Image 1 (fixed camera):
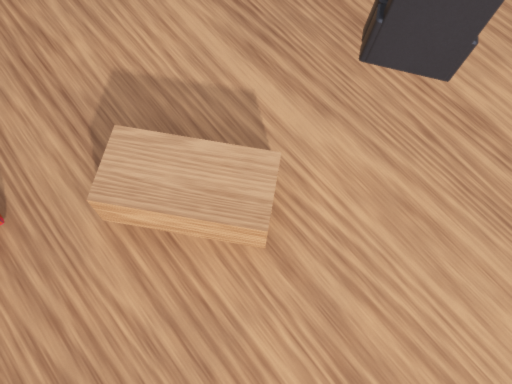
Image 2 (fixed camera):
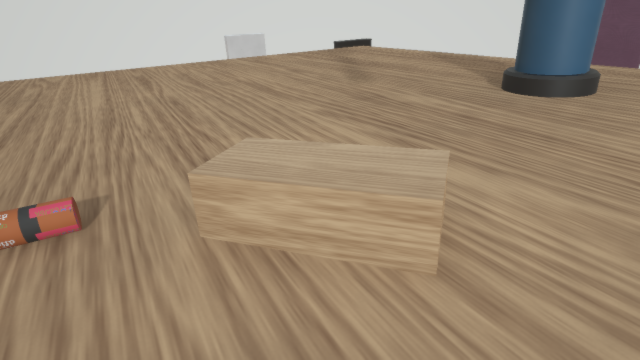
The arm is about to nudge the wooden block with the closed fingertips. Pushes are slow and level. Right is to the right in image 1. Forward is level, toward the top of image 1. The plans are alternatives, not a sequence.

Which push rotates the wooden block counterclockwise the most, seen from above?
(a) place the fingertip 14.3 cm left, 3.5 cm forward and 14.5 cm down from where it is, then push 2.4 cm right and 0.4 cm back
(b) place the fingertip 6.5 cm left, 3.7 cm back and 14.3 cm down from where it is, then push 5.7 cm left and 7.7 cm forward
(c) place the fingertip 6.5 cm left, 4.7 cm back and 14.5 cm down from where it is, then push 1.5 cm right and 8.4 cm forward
(c)
